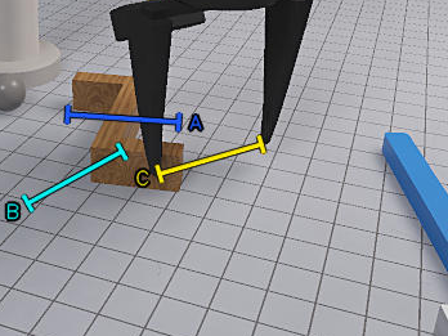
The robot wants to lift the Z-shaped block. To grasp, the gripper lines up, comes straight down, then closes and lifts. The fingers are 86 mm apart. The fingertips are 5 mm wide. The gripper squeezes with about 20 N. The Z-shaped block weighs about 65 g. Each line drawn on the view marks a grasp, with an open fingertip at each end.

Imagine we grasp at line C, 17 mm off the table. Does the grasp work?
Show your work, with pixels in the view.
Open fingertips: [159, 173] and [261, 144]
Way in: clear.
The fingers overlap it by 11 mm from their tips.
They only catch its edge, so the first finger pushes it aside.
Answer: No
